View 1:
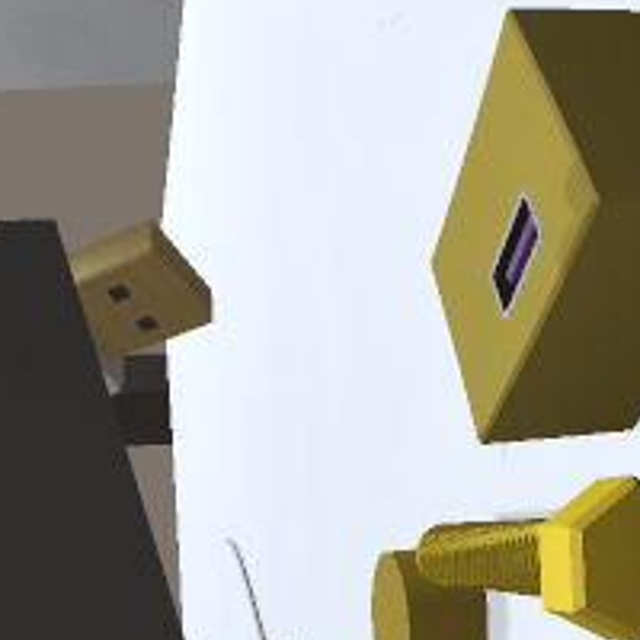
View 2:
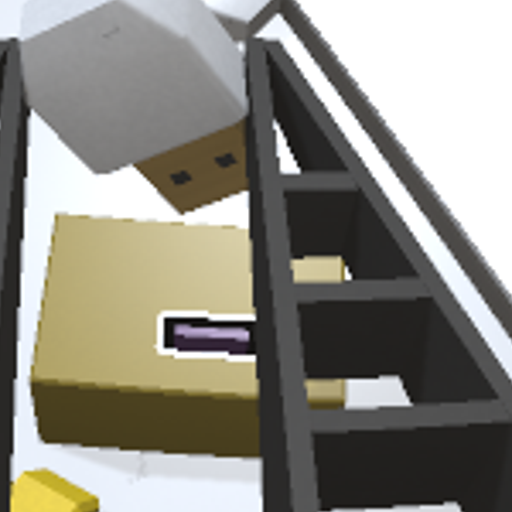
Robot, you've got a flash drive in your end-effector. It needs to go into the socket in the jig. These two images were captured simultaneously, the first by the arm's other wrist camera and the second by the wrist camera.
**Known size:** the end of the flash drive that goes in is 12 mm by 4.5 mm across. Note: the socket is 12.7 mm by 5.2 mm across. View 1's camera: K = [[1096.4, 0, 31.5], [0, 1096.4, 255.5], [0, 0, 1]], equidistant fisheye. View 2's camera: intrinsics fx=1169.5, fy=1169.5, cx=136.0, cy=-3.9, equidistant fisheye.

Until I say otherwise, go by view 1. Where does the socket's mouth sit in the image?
(515, 256)
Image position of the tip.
(184, 270)
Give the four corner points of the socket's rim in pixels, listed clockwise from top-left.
(524, 194), (539, 234), (505, 314), (492, 275)
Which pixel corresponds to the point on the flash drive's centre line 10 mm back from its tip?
(97, 306)
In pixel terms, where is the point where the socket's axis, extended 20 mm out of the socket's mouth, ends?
(326, 265)
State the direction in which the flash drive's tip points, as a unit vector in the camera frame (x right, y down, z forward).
[0.81, -0.36, -0.46]
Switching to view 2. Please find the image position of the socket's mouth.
(211, 335)
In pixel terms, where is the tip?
(228, 182)
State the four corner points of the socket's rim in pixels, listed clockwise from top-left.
(164, 315), (261, 321), (259, 356), (161, 349)
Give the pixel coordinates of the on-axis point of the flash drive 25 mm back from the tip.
(100, 35)
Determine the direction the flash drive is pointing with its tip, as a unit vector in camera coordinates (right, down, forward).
[0.53, 0.65, 0.55]
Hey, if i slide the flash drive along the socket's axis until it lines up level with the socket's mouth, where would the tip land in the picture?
(212, 335)
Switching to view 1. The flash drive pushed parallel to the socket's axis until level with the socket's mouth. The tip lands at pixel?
(515, 256)
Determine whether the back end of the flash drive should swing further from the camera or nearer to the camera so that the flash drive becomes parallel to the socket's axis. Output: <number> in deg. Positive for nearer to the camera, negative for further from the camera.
27
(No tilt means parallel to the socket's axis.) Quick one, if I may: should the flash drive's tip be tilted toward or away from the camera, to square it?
Away
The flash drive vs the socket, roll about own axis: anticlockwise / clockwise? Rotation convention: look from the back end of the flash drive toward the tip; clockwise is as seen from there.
Anticlockwise
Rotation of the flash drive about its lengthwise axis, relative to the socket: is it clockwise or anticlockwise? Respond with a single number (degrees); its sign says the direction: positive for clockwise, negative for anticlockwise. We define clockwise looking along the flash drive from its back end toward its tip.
-5
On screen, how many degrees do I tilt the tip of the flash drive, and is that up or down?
19°, down
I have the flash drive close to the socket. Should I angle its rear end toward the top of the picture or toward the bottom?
Top
